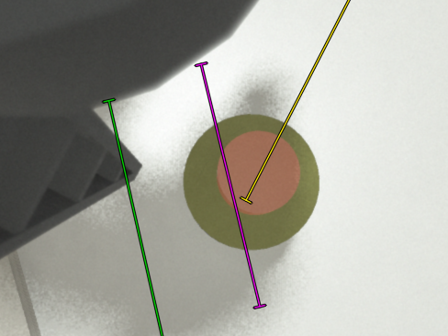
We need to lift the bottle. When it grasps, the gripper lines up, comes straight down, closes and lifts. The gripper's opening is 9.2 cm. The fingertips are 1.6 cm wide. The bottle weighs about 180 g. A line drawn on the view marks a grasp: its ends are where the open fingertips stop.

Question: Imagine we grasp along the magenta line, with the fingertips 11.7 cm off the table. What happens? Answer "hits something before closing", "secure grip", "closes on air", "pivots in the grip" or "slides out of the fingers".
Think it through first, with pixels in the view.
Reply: Open fingertips: (201, 64) and (259, 306)
Way in: clear.
The fingers overlap it by 2.1 cm from their tips.
Width at the pads: 2.7 cm
Once gripped, the pads press on it about 5° from head-on.
Weight: about 180 g
Center of mass: (246, 188), 0.8 cm horizontally from the middle of where it's gripped
The pads can hold that.
Answer: secure grip
